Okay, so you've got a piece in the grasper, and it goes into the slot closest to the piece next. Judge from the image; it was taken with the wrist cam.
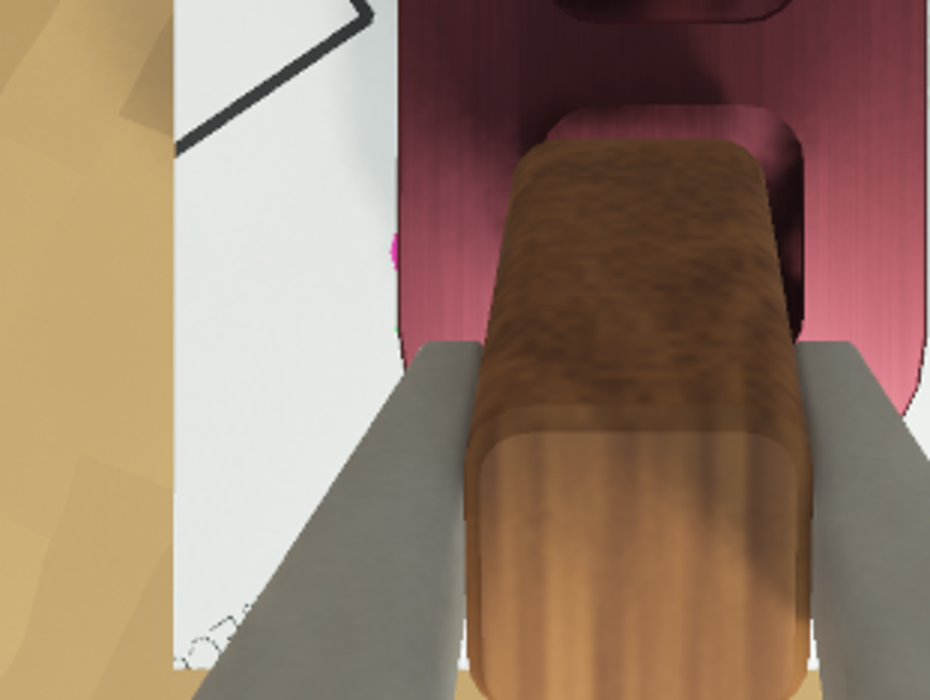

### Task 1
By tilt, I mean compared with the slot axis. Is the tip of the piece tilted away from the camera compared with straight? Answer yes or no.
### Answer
no
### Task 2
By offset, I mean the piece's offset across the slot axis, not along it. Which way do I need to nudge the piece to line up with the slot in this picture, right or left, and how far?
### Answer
Right, 3 mm
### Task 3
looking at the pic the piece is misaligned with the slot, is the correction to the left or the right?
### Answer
to the right
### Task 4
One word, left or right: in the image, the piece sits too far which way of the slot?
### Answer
left
